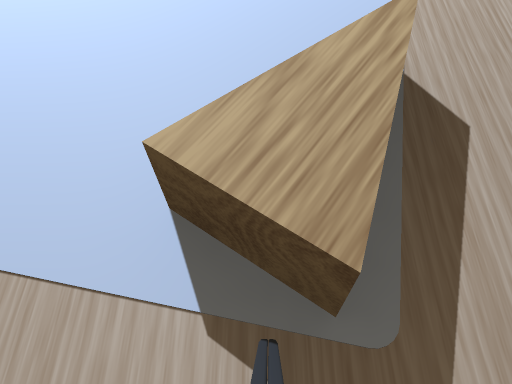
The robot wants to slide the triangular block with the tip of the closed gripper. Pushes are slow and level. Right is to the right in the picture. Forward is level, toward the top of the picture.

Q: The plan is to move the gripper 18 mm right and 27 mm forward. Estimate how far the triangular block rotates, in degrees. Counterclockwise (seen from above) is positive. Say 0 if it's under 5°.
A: 8

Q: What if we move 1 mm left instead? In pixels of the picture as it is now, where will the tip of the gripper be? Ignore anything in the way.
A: (264, 345)
